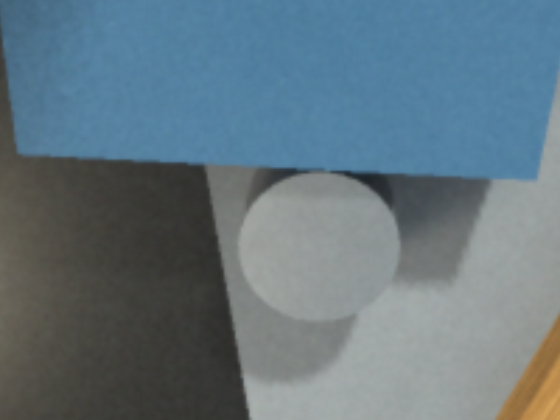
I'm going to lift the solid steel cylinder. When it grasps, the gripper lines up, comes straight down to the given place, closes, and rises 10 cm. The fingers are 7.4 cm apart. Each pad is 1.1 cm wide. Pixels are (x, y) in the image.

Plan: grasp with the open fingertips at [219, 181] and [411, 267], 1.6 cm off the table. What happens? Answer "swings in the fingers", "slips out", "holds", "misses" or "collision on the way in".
holds
